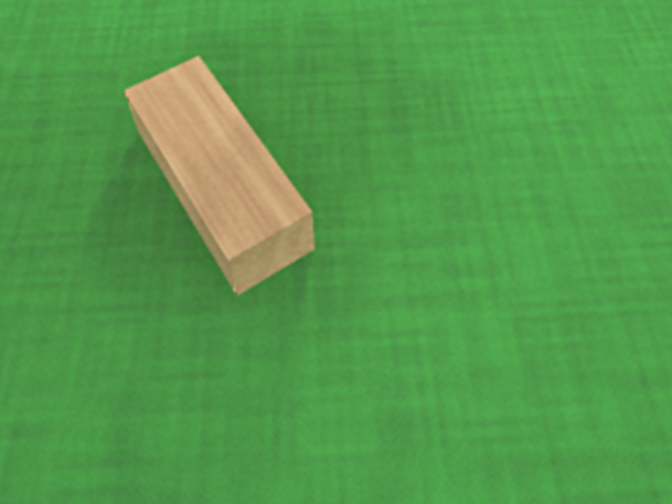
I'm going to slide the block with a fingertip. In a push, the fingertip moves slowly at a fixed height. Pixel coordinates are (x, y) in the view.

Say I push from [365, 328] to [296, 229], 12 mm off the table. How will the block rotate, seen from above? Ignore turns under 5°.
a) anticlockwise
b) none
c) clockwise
b
